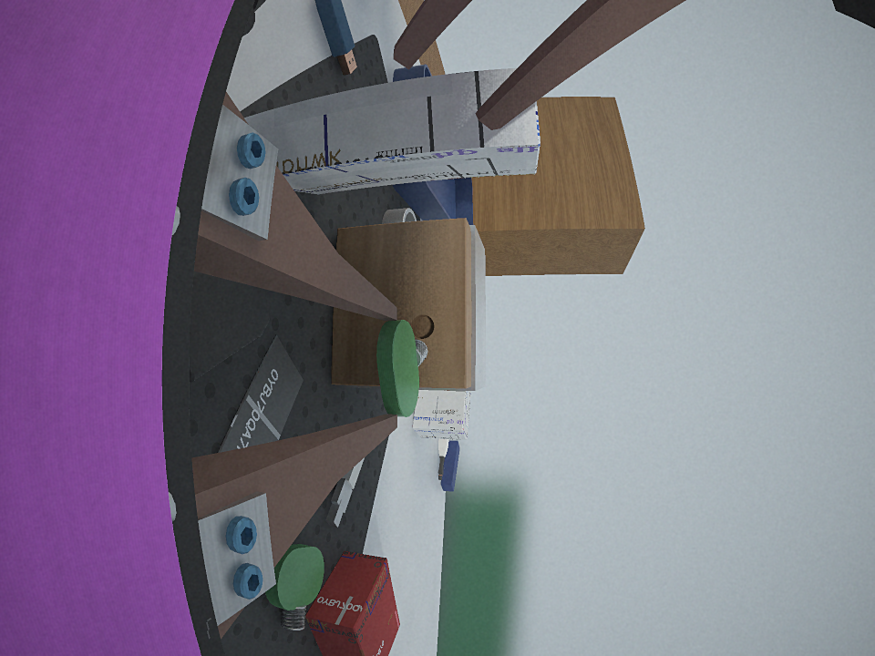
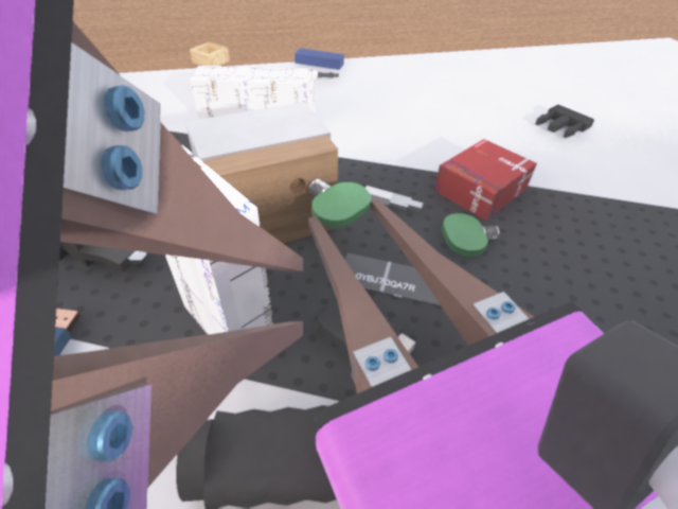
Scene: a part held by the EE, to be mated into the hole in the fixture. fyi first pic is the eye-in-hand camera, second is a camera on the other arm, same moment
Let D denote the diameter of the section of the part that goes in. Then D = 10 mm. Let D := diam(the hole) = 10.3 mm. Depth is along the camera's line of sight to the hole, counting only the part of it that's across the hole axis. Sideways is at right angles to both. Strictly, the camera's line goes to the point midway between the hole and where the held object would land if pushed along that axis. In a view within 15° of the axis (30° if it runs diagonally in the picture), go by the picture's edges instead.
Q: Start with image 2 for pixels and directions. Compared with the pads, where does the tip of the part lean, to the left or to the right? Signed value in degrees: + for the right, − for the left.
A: -21
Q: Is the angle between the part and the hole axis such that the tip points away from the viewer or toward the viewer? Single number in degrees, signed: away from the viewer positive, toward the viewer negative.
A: -11
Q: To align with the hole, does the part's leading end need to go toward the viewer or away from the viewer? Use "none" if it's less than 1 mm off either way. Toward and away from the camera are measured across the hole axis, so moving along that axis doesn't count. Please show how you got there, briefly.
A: Image 2: tip at (315, 186), hole at (298, 185)
Image 1: tip at (417, 350), hole at (422, 326)
Let g be the gap along the axis, d the offset away from image 2's camera, and s the offset to the right in image 2
s ≈ 8.3 mm
In image 2 it looks 5.5 mm out along the axis: 0.64 g + 0.77 d - 0.02 s = 5.5
In image 1 it looks 10.0 mm across the axis (down is positive): 0.72 d + 0.7 s = 10.0
Solving: g = 1.9 mm, d = 5.8 mm
=> toward
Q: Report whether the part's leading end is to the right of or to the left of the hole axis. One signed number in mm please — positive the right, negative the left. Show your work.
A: Tip at (315, 186), hole at (298, 185)
Gap along the axis ≈ 1.8 mm
Pushed straight in, it lands at (313, 184)
Its miss has a component of 14.0 px to the right
Scale that way ≈ 1.68 px/mm
Offset = 14.0 / 1.68 = 8.3 mm
=> +8.3
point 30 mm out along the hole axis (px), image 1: (401, 318)
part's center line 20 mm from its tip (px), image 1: (401, 366)
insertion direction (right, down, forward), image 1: [0.22, 0.09, 0.97]
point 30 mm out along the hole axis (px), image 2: (317, 216)
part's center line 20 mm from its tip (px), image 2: (338, 202)
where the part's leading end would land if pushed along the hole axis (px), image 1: (418, 350)
